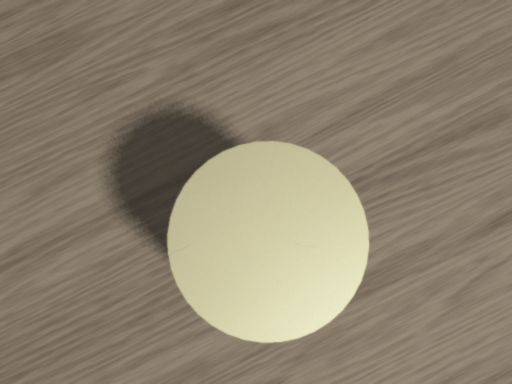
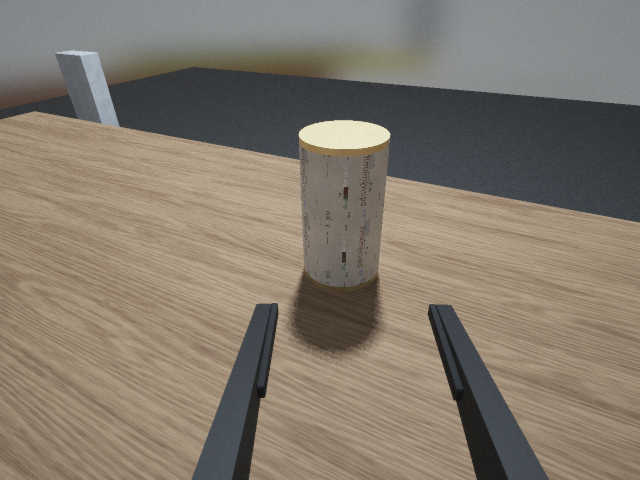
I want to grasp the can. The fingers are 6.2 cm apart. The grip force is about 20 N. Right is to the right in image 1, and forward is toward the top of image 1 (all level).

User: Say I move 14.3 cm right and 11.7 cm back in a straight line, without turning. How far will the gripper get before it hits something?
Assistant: About 14.0 cm
